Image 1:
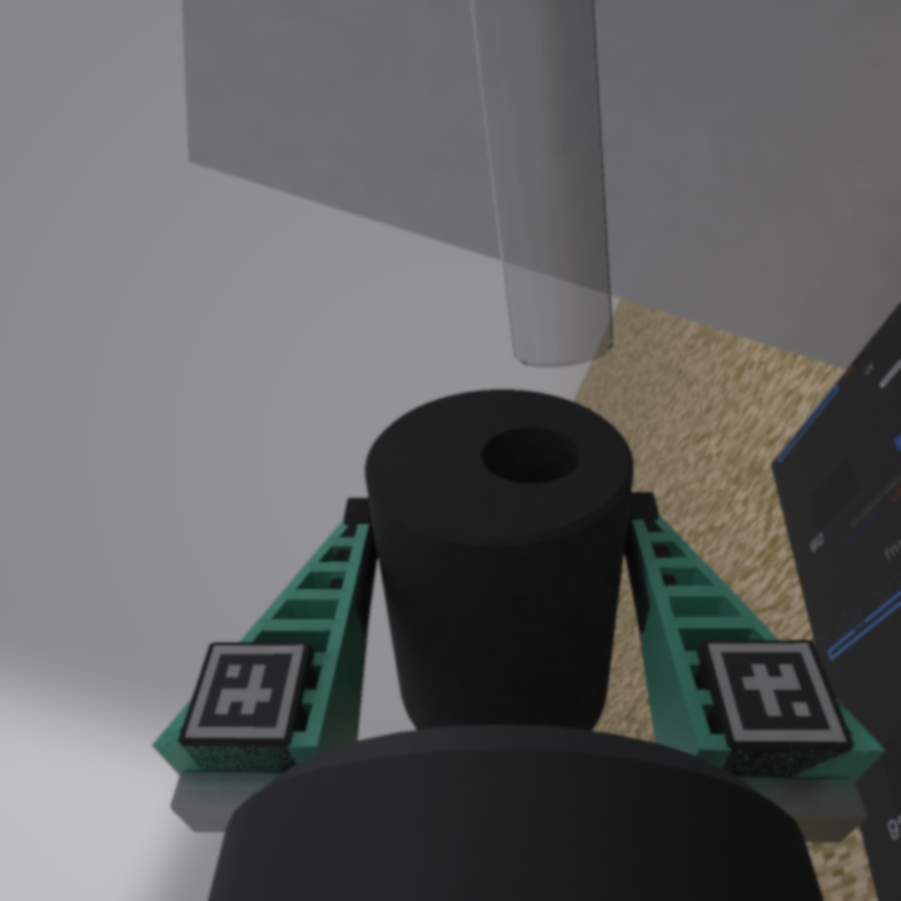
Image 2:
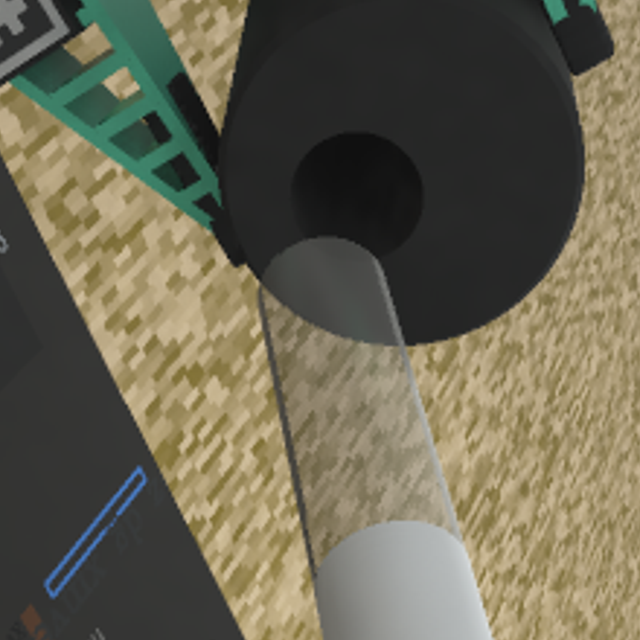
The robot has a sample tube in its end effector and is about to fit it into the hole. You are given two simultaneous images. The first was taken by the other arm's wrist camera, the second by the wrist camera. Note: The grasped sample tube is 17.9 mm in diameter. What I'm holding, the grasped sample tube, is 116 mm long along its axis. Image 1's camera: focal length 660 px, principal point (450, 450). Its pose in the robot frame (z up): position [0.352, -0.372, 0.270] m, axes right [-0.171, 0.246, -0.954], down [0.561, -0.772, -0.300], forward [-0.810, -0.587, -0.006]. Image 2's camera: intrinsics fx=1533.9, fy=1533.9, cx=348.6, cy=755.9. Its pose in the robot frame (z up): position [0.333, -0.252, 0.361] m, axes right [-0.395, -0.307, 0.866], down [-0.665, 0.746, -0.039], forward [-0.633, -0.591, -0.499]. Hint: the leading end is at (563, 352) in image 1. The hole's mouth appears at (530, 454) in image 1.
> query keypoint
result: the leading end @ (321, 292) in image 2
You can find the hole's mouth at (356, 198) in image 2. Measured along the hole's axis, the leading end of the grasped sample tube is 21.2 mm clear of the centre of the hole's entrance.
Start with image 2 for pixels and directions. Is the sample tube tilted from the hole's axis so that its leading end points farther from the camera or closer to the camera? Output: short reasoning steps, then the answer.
If it were straight, the sample tube would be seen about 28° from end-on
It's seen about 34° from end-on
Its rear end leans 34 - 28 = 6° farther from the camera, so its leading end points closer to the camera
Answer: closer

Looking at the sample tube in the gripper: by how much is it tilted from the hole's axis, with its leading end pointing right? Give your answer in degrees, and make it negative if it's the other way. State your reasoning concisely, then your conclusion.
Leading end at (321, 292)
50 mm back along its center line: (380, 533)
If it were straight, that would be at (304, 503)
The difference has a component of 78.7 px right
At about 8.7 px/mm, that's 78.7 / 8.7 = 9.0 mm
Its rear end leans asin(9.0 / 50) = 10° that way, so its leading end points left
Answer: -10

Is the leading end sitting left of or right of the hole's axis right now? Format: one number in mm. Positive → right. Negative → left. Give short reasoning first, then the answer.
Leading end at (321, 292), hole at (356, 198)
Gap along the axis ≈ 21.2 mm
Pushed straight in, it lands at (326, 222)
Its miss has a component of 28.6 px left
Scale that way ≈ 6.85 px/mm
Offset = 28.6 / 6.85 = 4.2 mm
Answer: -4.2

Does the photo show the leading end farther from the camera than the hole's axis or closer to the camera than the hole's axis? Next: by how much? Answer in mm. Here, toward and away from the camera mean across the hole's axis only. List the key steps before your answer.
Image 2: leading end at (321, 292), hole at (356, 198)
Image 1: leading end at (563, 352), hole at (530, 454)
Let g be the gap along the axis, d the offset away from image 2's camera, and s the offset to the right in image 2
s ≈ -4.2 mm
In image 2 it looks 12.3 mm out along the axis: 0.41 g + 0.91 d + 0.02 s = 12.3
In image 1 it looks 18.2 mm out along the axis: 0.82 g + 0.49 d + 0.29 s = 18.2
Solving: g = 21.3 mm, d = 4.0 mm
Answer: 4.0 mm farther
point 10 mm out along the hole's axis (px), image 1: (530, 410)
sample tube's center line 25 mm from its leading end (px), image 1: (550, 206)
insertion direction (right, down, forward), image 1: [0.06, 0.83, 0.56]
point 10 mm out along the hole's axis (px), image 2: (355, 229)
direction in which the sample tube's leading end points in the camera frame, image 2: [-0.15, -0.75, 0.64]
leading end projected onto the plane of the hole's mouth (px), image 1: (559, 450)
